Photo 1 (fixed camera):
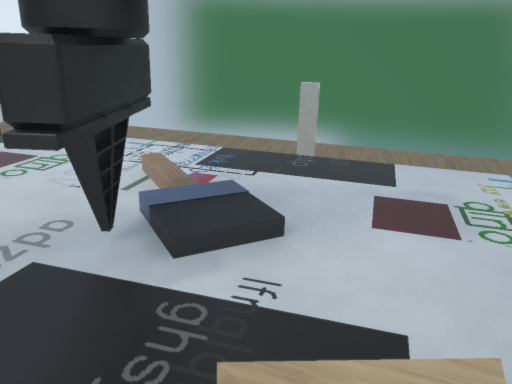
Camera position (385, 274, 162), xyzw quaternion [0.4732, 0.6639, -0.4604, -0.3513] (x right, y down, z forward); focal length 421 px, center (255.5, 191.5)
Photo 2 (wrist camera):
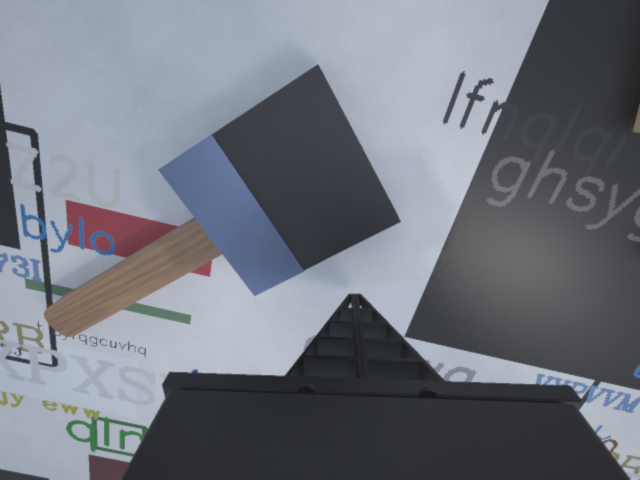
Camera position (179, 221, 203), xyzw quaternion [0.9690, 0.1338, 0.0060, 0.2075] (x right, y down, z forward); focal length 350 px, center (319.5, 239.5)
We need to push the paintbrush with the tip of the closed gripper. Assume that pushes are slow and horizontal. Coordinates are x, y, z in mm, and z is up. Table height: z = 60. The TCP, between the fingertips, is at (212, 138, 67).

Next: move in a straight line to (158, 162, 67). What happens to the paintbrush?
It slides, and turns counterclockwise by about 5° (seen from above).

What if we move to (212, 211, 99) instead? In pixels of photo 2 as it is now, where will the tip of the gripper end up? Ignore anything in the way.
(434, 156)

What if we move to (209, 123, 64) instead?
(339, 319)

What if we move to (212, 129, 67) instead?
(348, 314)

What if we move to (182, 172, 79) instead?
(306, 224)
